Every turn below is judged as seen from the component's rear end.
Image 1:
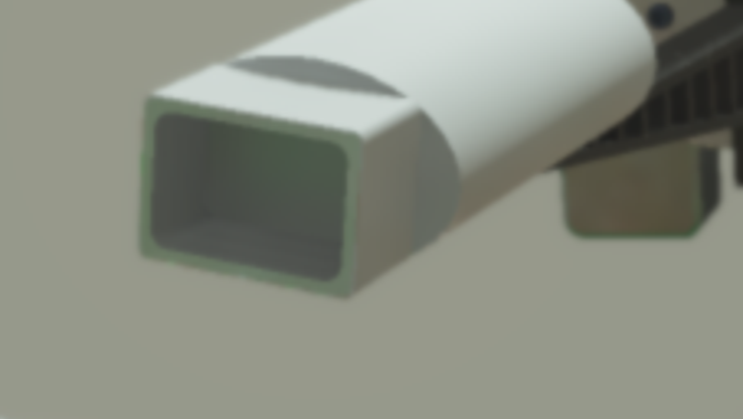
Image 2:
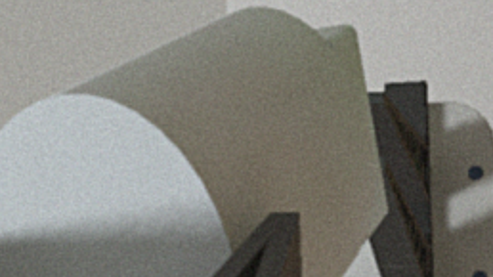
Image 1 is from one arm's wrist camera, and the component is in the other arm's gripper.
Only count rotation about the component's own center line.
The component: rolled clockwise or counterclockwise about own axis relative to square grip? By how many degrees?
Counterclockwise, 8.8°
